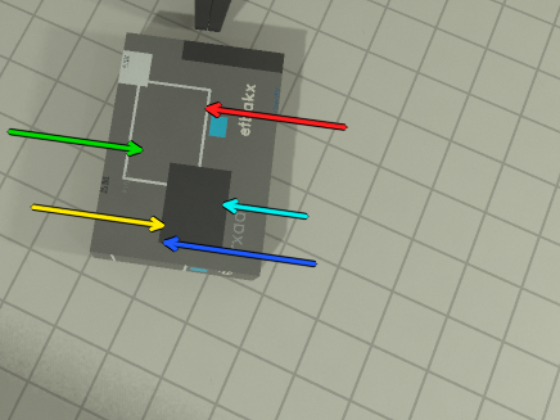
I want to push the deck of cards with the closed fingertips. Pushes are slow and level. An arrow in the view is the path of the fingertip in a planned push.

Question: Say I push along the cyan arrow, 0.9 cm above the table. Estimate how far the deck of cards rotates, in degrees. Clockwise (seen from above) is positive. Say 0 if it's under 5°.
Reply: 10
